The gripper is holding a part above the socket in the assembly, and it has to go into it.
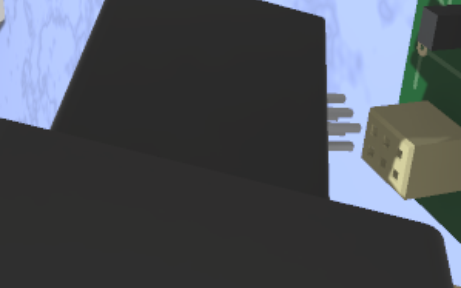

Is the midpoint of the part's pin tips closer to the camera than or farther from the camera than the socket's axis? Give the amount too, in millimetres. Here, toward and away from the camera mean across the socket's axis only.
1.7 mm farther

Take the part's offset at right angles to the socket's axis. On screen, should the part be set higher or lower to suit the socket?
lower

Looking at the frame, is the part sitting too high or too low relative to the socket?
Too high

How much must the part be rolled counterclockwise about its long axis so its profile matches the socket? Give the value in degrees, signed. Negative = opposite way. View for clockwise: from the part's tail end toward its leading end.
12

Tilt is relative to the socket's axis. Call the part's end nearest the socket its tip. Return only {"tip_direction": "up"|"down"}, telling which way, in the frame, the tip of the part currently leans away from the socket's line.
{"tip_direction": "down"}

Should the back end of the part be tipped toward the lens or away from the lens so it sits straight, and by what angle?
Toward the lens, 3°

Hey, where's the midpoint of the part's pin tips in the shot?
(348, 122)

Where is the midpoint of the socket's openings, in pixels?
(384, 152)

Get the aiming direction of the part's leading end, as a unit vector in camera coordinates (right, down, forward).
[0.90, 0.11, 0.42]

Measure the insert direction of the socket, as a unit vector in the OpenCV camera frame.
[0.86, -0.01, 0.50]

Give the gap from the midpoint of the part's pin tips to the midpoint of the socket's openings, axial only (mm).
3.0

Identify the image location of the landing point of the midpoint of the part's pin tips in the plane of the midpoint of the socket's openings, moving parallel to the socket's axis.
(371, 119)
